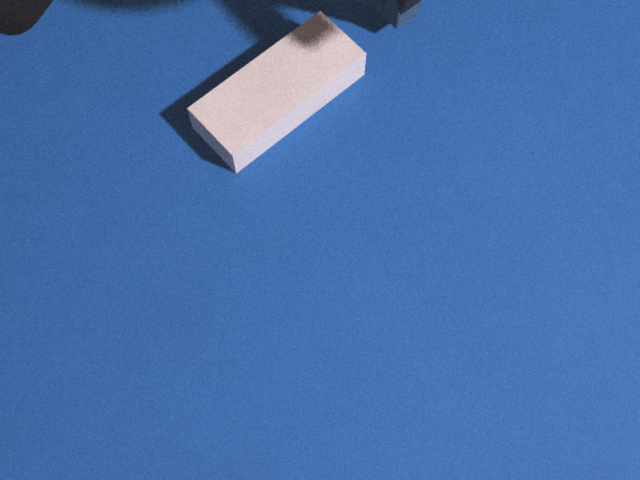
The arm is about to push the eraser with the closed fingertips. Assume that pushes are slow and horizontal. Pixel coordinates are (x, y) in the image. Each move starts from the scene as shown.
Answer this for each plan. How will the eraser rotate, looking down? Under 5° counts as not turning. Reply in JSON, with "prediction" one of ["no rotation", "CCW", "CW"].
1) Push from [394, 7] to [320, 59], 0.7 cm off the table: {"prediction": "no rotation"}
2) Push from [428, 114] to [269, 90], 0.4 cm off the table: {"prediction": "CCW"}
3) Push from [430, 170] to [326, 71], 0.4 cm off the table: {"prediction": "CCW"}
